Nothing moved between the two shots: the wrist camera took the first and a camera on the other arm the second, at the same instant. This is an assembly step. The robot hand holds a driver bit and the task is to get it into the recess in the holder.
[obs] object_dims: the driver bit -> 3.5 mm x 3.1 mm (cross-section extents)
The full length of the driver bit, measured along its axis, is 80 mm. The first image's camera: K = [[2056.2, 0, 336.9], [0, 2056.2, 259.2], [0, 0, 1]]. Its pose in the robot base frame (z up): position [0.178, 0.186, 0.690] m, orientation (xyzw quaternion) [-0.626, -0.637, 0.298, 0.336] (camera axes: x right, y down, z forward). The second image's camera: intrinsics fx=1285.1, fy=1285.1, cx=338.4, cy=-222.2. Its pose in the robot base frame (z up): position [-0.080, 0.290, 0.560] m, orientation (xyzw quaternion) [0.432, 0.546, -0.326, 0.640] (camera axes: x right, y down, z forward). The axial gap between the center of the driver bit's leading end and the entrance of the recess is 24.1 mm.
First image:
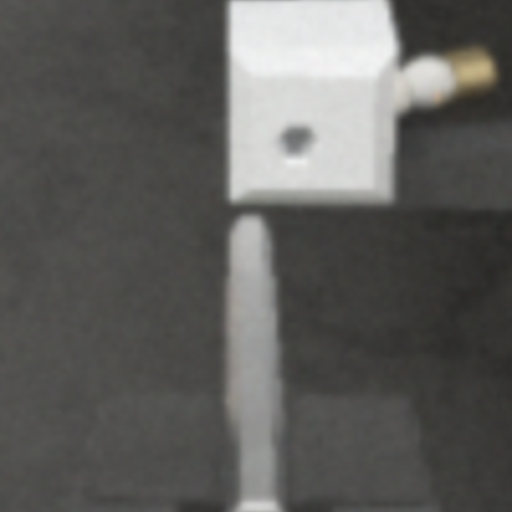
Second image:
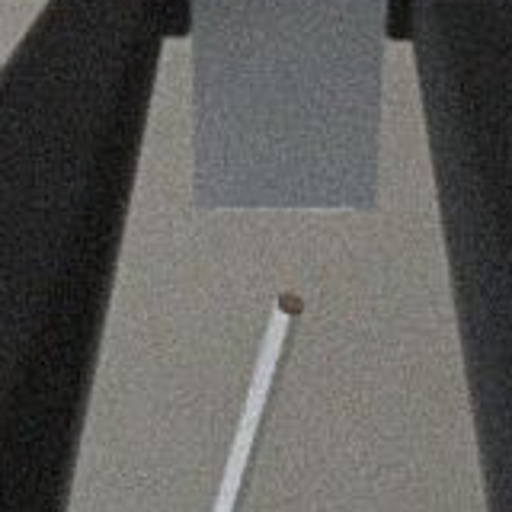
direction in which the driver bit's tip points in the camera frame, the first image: [-0.05, -0.21, 0.98]
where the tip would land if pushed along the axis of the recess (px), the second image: [294, 123]
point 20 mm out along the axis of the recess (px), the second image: [293, 308]
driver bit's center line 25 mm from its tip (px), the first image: [251, 296]
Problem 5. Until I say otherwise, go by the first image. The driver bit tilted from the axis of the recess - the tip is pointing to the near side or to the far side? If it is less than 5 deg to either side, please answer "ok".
far side
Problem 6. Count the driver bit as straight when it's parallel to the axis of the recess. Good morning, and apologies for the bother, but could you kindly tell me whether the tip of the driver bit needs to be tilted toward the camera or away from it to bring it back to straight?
Toward
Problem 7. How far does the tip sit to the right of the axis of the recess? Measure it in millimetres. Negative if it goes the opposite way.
-4.8
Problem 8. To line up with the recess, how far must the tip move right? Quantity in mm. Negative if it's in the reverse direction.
+4.8
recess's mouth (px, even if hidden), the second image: [297, 154]
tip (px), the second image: [290, 302]
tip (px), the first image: [249, 234]
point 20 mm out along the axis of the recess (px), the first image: [302, 220]
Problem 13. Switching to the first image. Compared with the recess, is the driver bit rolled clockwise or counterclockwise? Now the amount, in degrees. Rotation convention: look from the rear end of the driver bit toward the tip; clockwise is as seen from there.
Hard to tell from this view: probably between 14 deg clockwise and 18 deg counterclockwise. A closer look or another angle would help.
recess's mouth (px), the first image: [296, 143]
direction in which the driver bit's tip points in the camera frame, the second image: [0.24, -0.89, -0.38]
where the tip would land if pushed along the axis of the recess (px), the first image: [248, 140]
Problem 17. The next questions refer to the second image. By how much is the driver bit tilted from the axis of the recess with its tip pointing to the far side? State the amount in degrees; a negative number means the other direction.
0
